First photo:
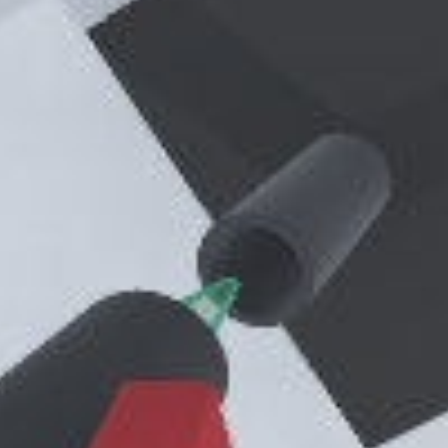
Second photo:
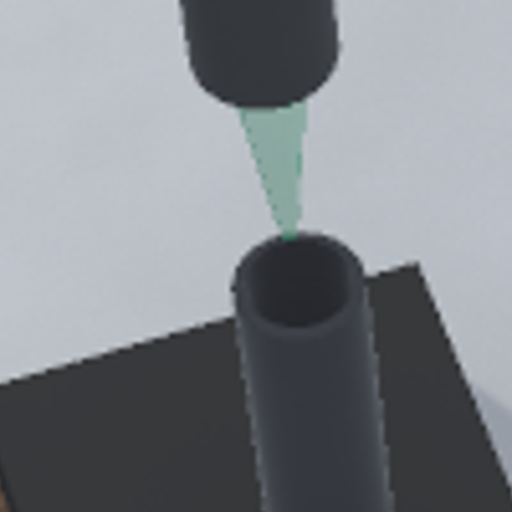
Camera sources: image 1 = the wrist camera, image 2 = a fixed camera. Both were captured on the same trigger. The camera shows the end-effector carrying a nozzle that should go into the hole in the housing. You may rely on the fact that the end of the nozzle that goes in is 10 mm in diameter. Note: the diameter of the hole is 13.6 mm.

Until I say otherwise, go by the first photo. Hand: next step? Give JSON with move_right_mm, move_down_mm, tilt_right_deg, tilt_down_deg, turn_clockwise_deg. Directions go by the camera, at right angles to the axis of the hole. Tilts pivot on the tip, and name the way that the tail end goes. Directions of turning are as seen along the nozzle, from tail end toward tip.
{"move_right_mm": 0.0, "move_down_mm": 1.5, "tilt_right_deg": 0, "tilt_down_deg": 0, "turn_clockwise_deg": 0}
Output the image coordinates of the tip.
[231, 283]
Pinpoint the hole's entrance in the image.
[255, 272]
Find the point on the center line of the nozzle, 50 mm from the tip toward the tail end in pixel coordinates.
[96, 420]
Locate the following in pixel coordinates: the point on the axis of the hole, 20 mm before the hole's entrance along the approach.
[215, 313]
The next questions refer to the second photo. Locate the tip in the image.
[289, 235]
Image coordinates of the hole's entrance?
[298, 283]
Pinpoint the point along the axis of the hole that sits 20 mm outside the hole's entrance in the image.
[285, 179]
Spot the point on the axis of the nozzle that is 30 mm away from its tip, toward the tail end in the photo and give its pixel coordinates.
[266, 70]
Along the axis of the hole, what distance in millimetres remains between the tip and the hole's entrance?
11.4 mm
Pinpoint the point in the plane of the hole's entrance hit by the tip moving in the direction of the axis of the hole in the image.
[297, 293]
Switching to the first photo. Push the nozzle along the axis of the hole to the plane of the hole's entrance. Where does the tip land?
[253, 262]
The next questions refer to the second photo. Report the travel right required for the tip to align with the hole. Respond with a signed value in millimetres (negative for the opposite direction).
0.4
